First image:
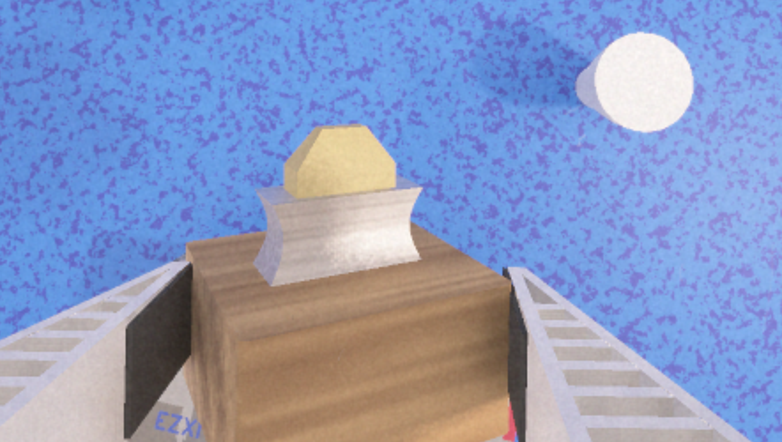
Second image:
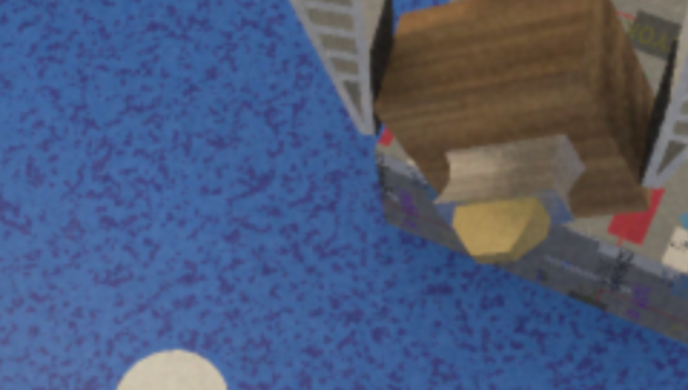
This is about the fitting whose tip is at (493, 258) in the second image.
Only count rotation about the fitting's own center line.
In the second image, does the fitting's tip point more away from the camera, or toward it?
Toward

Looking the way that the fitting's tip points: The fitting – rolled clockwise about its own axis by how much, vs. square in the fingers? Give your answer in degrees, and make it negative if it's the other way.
+29

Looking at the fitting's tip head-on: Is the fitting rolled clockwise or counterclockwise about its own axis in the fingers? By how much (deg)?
Counterclockwise, 29°

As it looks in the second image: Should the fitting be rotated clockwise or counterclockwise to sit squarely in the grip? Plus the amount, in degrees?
Clockwise, 29°

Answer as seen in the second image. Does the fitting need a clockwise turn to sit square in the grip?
Yes
